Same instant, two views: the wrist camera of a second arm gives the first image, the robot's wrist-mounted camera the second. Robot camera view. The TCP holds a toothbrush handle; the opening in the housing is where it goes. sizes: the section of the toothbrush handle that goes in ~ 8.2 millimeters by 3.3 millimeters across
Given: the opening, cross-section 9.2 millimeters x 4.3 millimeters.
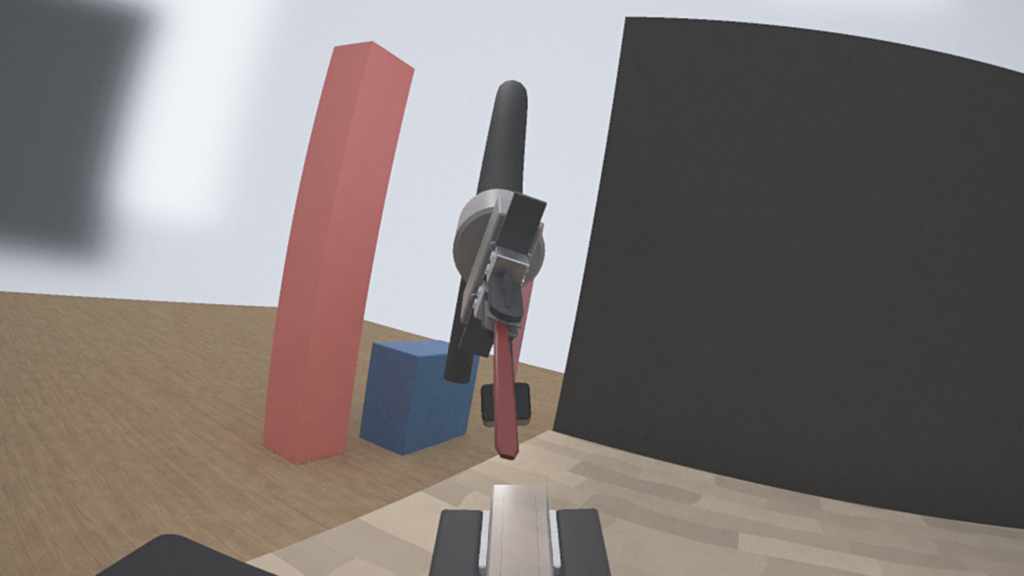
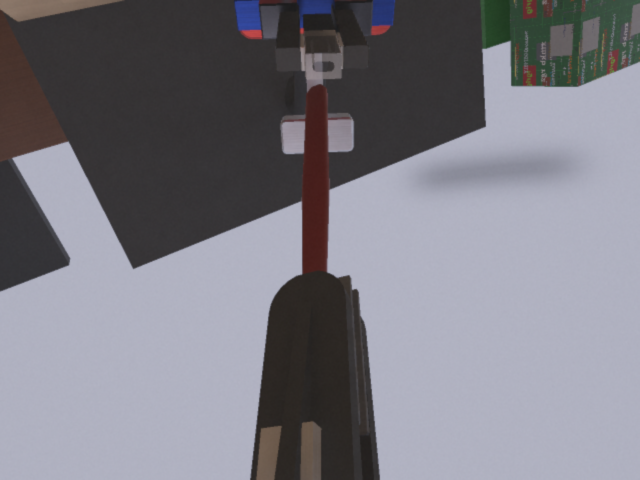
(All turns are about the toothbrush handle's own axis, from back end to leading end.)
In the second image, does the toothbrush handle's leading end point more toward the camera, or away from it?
away
